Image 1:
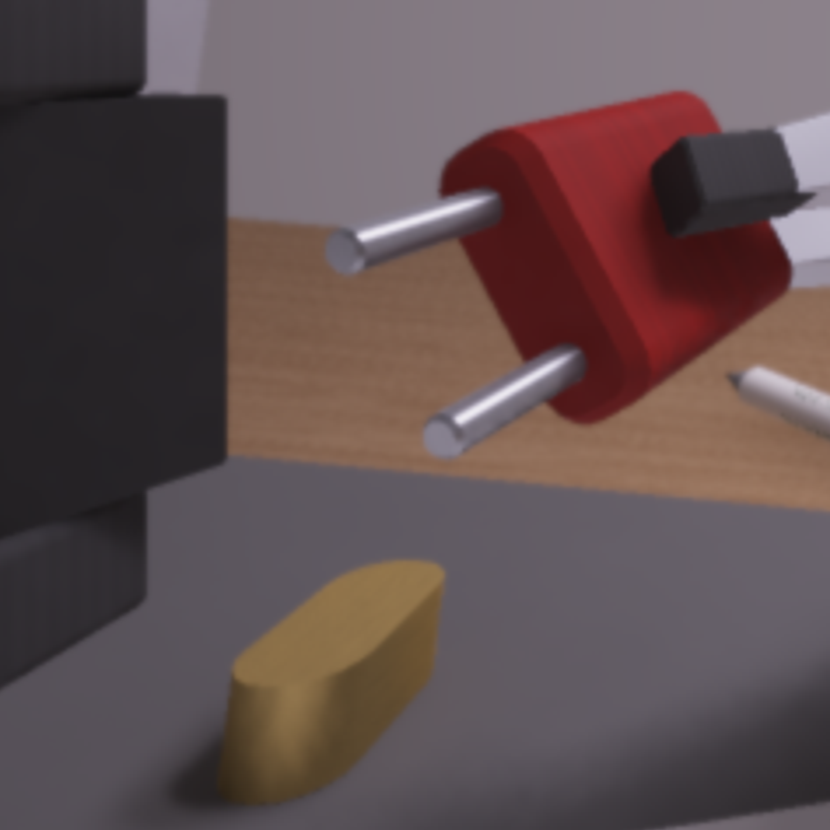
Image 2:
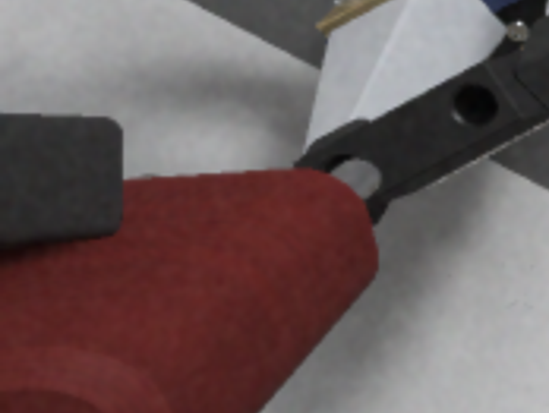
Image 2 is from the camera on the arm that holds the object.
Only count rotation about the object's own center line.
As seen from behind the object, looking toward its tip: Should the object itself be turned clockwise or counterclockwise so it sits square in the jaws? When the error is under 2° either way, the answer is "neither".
clockwise

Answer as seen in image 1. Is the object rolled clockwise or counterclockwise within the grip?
clockwise

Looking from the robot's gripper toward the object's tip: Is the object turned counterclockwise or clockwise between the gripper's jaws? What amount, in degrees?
5° counterclockwise
